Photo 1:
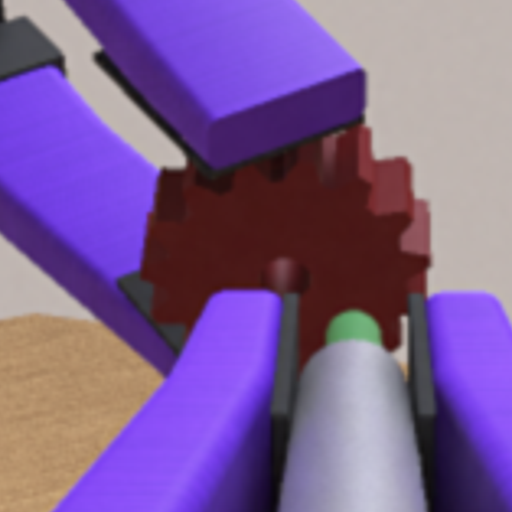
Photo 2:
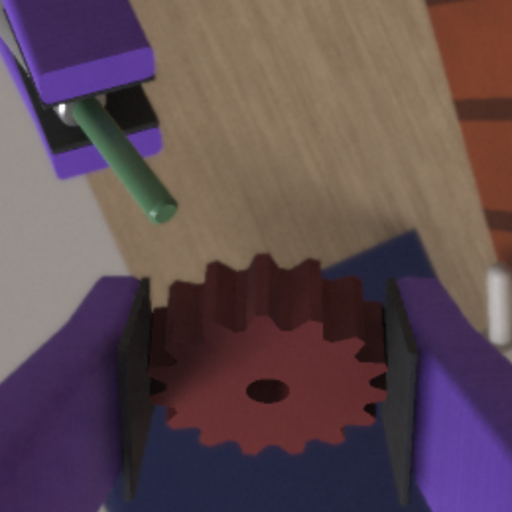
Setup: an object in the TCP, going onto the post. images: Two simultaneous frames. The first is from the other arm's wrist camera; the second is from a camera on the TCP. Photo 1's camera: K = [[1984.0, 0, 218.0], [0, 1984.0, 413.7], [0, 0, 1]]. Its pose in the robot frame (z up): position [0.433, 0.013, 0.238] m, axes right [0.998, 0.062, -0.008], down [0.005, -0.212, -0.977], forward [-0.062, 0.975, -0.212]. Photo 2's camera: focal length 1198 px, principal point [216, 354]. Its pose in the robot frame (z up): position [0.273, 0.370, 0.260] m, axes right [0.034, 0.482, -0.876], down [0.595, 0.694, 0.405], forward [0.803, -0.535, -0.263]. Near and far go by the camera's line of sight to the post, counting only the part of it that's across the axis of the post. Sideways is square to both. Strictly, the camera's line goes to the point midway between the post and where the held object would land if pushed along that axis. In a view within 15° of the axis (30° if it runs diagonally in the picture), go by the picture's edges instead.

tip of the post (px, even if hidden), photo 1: [353, 337]
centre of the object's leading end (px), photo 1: [285, 279]
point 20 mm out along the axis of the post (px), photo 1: [353, 311]
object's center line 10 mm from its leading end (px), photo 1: [287, 232]
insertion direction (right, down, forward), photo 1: [-0.07, 0.19, -0.98]
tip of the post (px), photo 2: [165, 214]
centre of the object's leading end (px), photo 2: [268, 330]
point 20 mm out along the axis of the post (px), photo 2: [220, 285]
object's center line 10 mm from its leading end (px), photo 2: [268, 381]
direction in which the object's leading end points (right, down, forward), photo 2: [0.03, -0.81, 0.59]
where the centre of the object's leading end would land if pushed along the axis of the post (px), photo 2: [155, 183]
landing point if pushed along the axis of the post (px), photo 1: [273, 323]
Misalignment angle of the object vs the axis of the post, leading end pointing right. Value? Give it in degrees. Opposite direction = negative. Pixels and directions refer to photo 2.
+29
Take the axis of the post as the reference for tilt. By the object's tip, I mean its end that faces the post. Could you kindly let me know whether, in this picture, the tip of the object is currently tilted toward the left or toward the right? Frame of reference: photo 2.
The tip is tilted toward the right.
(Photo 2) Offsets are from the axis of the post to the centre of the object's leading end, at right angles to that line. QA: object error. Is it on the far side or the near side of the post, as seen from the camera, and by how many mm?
Near side, 9 mm
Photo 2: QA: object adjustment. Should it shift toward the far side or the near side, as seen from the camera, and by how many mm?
Far side, 9 mm
